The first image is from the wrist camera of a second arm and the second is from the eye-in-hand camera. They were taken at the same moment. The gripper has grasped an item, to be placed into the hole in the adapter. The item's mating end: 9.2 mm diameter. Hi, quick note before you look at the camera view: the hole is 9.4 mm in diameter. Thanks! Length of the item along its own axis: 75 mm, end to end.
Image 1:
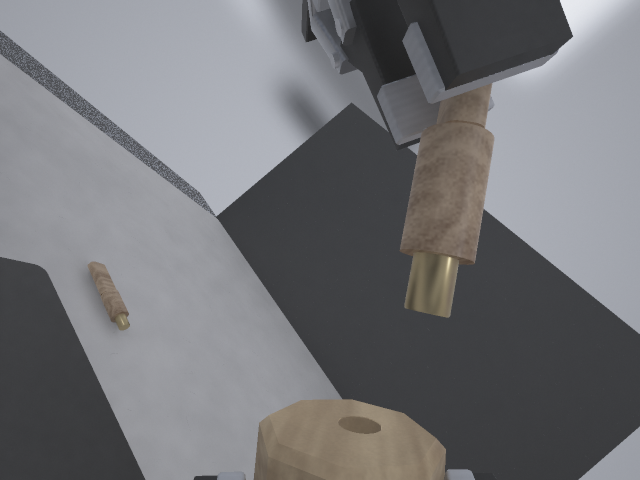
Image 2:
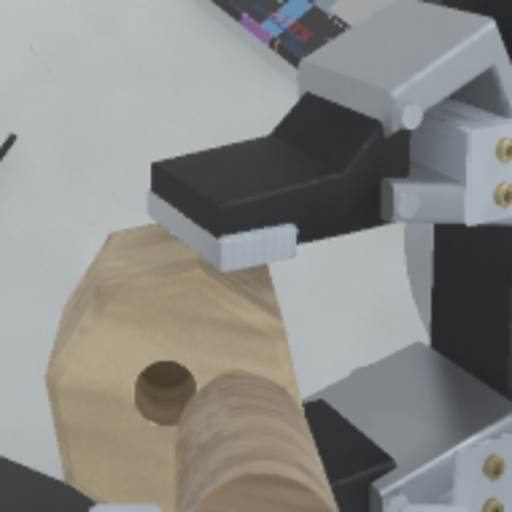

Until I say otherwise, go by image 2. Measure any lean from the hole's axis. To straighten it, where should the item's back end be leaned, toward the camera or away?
It should be leaned away from the camera.
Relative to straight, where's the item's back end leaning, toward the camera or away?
It's leaning toward the camera.
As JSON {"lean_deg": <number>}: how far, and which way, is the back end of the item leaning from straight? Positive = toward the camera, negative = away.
{"lean_deg": 7}
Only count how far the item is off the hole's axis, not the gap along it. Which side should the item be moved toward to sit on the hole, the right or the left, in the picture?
left
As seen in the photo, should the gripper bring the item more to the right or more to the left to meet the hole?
It should bring it more to the left.
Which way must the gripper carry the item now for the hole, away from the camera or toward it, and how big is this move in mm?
Away from the camera, 10.0 mm.
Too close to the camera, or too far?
Too close.
